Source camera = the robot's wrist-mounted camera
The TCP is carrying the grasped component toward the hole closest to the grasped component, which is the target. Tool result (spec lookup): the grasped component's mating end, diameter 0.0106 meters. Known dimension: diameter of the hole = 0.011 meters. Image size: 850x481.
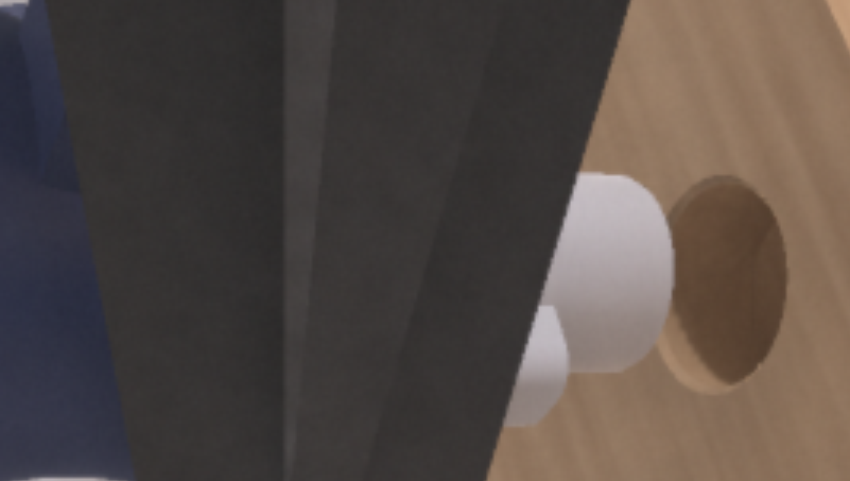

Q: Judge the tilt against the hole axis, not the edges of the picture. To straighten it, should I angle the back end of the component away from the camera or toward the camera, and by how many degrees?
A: Toward the camera, 2 degrees
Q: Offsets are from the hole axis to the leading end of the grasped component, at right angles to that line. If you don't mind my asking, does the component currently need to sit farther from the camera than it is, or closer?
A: closer
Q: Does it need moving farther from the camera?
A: No.
